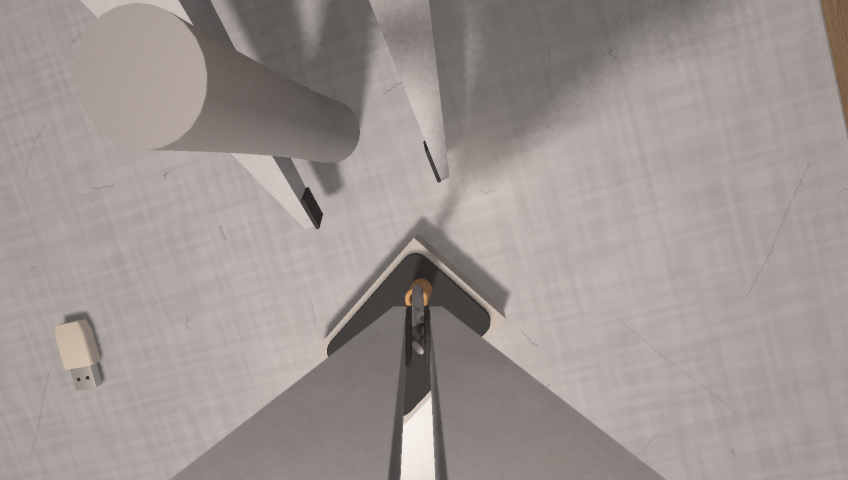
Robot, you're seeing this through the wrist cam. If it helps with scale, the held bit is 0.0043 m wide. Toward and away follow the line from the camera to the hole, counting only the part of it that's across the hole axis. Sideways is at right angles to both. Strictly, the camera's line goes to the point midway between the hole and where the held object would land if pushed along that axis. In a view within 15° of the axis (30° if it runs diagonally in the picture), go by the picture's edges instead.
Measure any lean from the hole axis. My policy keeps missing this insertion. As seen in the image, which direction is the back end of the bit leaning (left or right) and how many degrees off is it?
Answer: Right, 7 degrees

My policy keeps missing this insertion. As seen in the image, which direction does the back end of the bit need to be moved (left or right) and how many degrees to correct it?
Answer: Left, 7 degrees

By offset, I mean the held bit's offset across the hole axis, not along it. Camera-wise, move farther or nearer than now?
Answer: Farther

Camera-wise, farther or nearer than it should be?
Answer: Nearer
